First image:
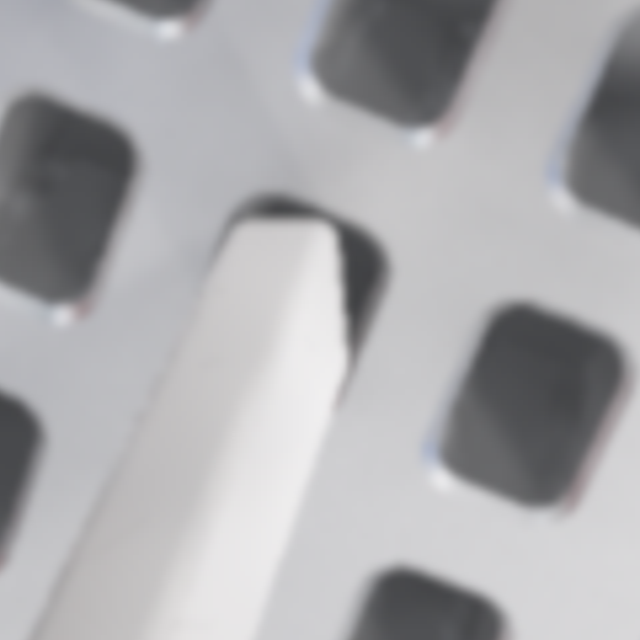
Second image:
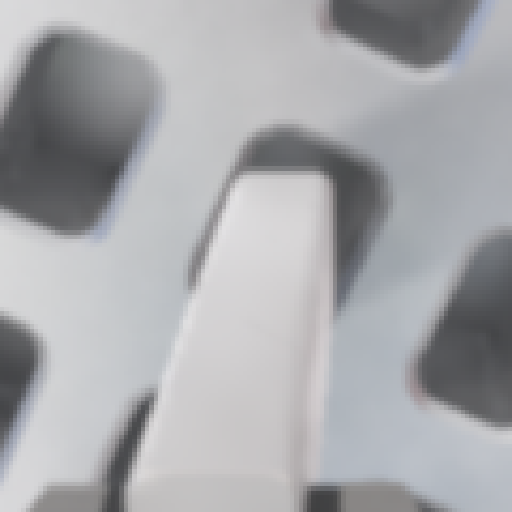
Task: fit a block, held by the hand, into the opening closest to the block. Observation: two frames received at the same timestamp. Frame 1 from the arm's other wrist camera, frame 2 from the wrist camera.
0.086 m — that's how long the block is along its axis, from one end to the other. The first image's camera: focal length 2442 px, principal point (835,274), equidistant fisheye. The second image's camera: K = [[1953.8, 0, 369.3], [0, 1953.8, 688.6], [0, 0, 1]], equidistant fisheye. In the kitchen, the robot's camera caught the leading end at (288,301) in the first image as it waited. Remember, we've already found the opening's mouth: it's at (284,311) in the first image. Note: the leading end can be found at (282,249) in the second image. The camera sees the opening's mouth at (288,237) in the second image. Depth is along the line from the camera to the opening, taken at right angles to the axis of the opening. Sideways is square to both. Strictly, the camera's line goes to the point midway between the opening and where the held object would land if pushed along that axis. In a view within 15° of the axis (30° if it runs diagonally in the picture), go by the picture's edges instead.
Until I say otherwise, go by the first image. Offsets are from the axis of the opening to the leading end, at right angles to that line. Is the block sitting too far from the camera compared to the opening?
No

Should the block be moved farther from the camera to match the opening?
Yes

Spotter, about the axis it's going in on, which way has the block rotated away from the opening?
Counterclockwise

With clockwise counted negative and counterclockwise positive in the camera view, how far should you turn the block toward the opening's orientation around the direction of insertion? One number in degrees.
-25.2°

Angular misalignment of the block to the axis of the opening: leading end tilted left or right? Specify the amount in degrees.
Left, 1.5°

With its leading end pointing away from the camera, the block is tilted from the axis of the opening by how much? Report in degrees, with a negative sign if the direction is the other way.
-0.9

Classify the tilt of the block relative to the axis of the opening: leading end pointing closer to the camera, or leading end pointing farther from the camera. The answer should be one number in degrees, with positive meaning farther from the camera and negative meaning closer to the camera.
-0.9

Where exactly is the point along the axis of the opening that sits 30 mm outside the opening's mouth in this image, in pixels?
(211,458)

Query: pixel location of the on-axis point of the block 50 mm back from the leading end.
(168,587)

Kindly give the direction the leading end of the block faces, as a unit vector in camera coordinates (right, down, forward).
[-0.03, -0.39, 0.92]

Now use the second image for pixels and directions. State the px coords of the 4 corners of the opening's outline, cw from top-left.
(267,122), (392,179), (308,348), (186,294)

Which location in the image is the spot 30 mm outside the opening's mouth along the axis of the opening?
(278,326)

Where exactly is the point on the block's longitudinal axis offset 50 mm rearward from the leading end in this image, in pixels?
(251,405)

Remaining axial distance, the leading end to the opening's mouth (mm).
0.4 mm

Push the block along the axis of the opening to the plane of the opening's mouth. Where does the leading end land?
(283,248)

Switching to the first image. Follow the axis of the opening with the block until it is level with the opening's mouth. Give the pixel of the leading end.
(289,299)
